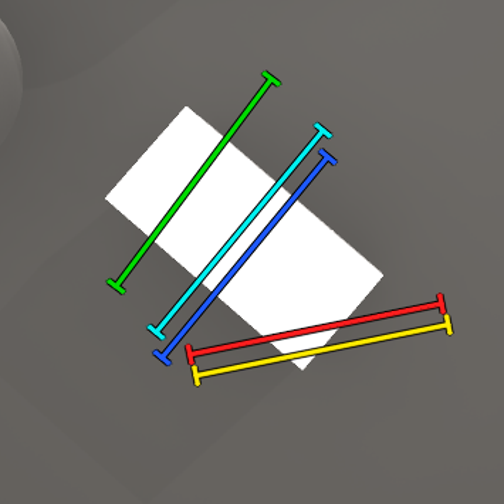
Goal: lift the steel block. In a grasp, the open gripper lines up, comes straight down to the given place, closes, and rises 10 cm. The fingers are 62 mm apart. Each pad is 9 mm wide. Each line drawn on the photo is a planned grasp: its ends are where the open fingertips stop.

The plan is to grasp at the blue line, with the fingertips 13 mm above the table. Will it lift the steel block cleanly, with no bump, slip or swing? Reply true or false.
true
